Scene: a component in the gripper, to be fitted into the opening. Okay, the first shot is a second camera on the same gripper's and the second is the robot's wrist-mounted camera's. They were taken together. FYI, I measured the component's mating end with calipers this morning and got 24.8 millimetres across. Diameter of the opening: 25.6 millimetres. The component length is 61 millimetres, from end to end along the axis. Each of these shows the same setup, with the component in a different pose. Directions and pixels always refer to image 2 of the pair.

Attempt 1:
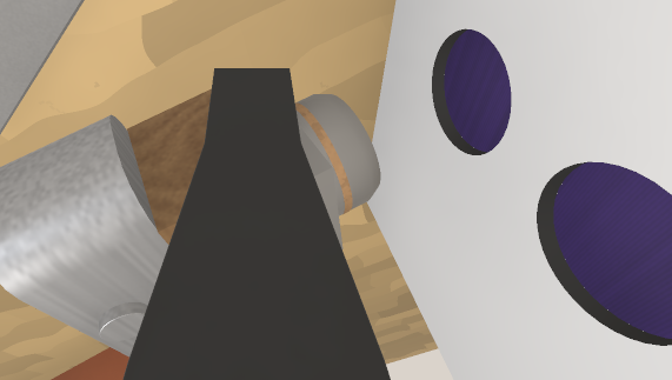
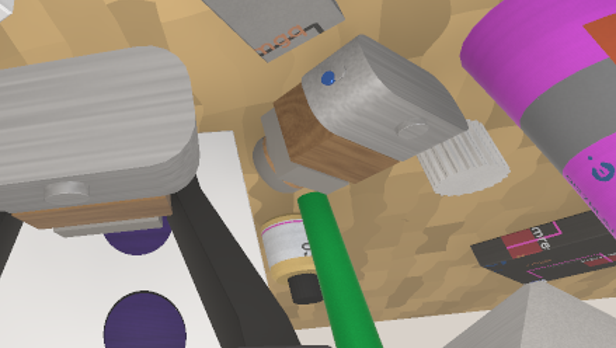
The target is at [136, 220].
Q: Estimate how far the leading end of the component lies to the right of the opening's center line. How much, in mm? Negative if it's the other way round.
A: -5
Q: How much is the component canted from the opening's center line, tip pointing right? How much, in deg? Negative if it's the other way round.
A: 8

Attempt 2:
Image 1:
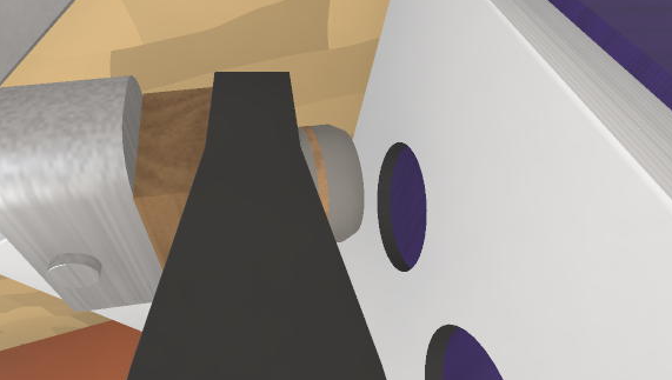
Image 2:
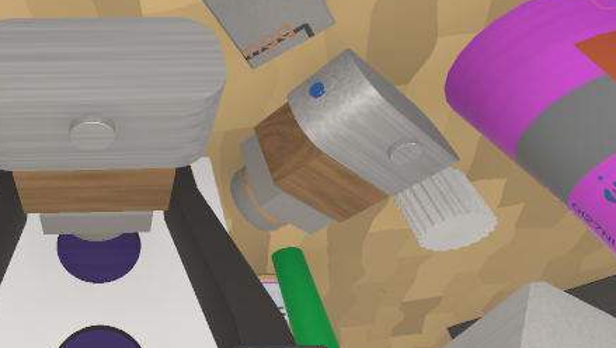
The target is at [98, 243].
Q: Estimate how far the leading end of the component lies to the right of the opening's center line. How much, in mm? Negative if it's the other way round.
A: 0
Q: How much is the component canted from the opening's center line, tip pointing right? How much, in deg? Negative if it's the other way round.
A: 1

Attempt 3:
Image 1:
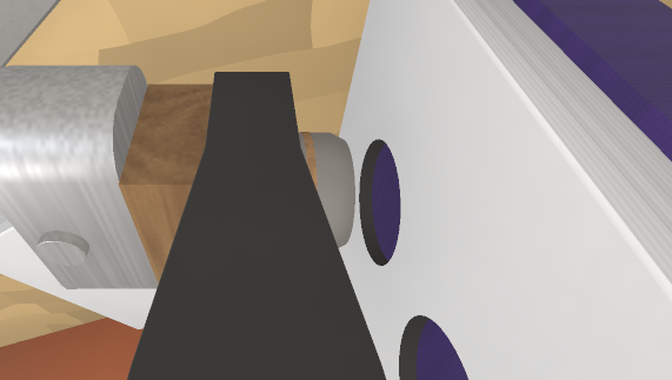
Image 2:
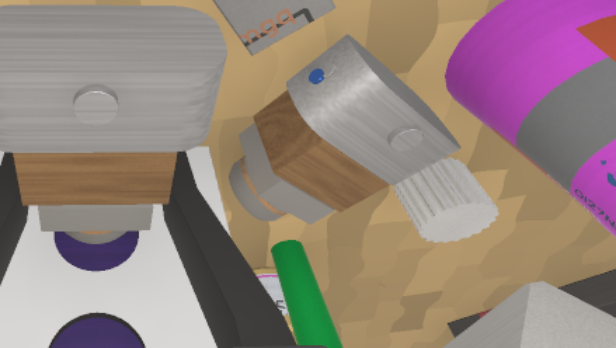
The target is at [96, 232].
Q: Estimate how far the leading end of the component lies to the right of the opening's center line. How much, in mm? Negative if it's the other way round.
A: 0
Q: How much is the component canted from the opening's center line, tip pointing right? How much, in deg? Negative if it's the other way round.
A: 0

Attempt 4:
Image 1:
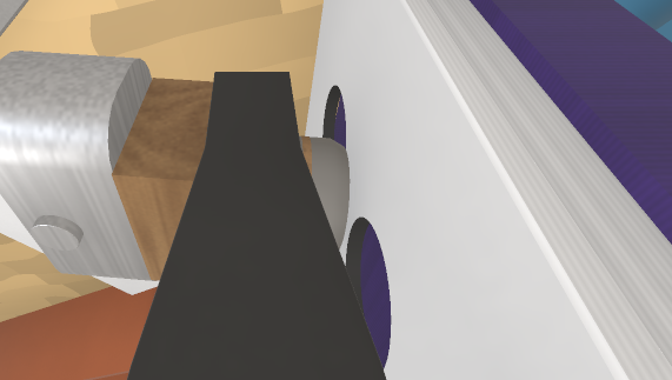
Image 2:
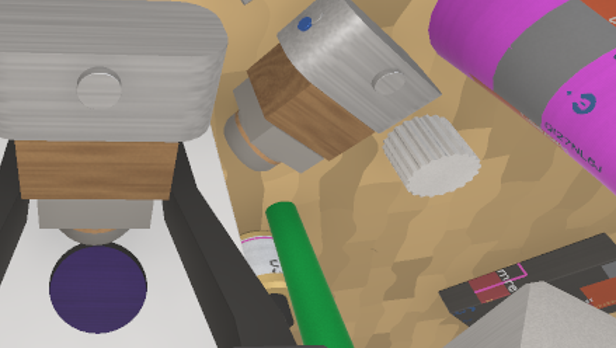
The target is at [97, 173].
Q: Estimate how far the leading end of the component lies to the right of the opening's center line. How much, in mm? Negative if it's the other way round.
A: -1
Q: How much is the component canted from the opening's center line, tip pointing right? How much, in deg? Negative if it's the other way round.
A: -1
